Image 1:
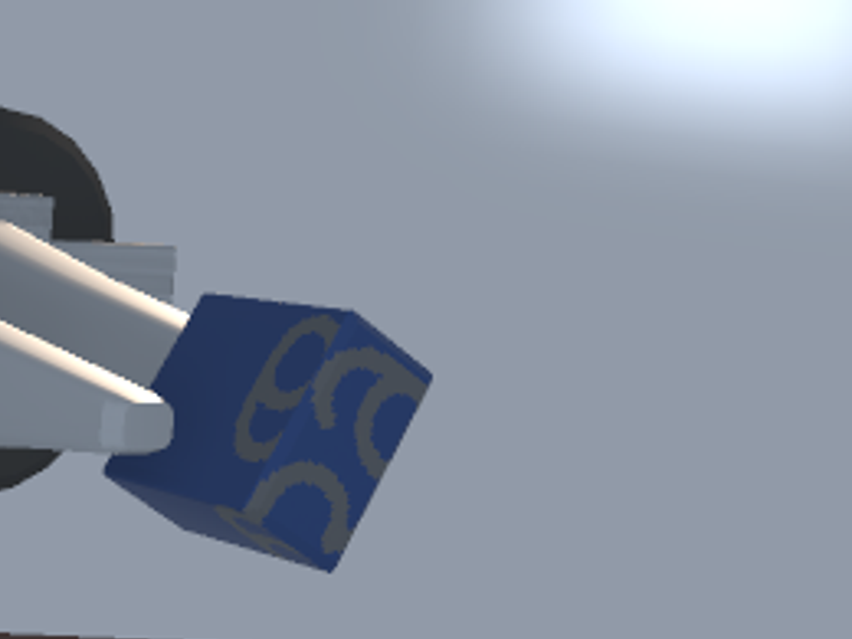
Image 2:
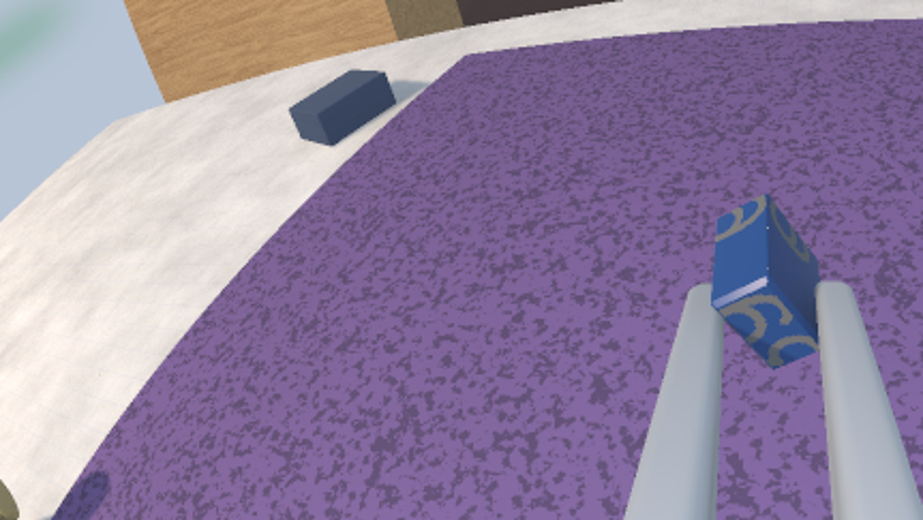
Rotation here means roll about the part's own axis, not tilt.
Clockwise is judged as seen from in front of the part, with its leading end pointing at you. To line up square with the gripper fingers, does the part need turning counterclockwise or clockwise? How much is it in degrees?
31° counterclockwise
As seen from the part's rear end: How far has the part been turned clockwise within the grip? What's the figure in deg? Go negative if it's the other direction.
-31
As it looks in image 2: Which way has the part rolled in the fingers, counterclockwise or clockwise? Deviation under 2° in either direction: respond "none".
Counterclockwise
